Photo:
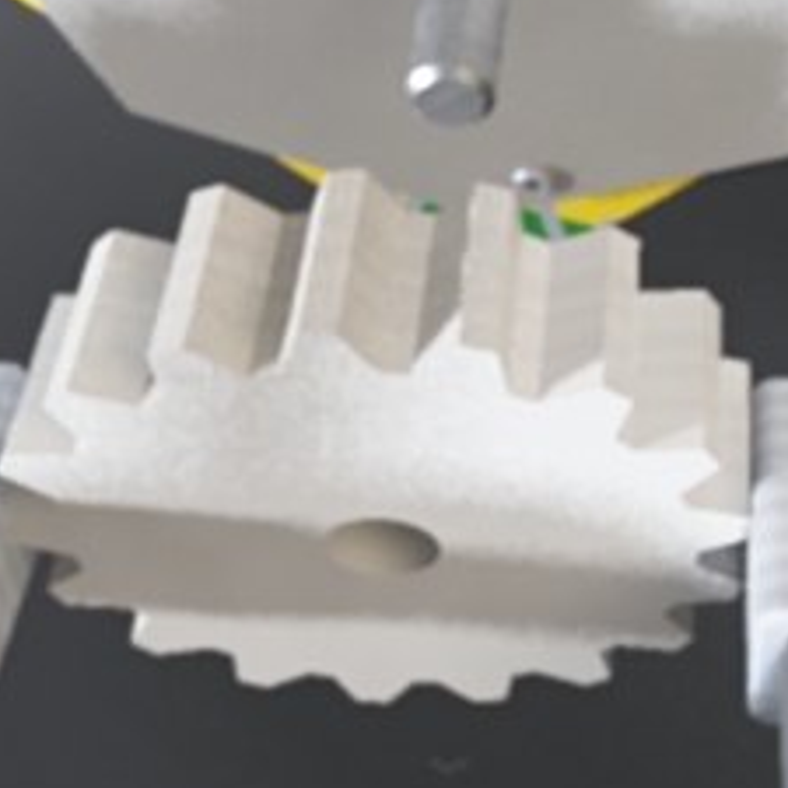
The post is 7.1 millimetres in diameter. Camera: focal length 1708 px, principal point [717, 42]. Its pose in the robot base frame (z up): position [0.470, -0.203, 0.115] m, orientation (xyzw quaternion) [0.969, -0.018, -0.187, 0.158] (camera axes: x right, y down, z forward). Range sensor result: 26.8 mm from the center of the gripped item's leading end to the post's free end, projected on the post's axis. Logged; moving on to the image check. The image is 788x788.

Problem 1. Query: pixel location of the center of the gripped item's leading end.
[405, 392]
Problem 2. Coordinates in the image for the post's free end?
[449, 102]
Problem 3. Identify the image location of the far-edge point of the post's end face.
[446, 125]
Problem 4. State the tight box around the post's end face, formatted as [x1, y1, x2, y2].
[414, 78, 484, 125]
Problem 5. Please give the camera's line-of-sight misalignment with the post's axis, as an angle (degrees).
49°
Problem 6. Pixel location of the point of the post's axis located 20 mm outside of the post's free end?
[418, 310]
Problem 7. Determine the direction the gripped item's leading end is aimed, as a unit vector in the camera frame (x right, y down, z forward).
[0.00, -0.72, 0.70]
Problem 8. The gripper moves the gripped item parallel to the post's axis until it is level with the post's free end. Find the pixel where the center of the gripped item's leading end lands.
[449, 102]
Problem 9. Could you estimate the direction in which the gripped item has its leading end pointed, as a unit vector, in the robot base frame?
[-0.27, 0.47, -0.84]
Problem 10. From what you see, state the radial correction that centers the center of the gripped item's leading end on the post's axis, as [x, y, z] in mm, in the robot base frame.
[0.0, 0.0, 0.0]
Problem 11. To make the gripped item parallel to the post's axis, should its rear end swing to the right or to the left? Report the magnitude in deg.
0°
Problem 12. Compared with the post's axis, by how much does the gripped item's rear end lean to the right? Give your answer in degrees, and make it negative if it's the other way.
0
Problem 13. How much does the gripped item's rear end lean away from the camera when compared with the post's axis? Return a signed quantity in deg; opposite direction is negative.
0
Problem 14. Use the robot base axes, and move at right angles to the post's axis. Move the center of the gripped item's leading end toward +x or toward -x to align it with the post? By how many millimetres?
0 mm
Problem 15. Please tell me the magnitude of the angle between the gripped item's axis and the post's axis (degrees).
0°
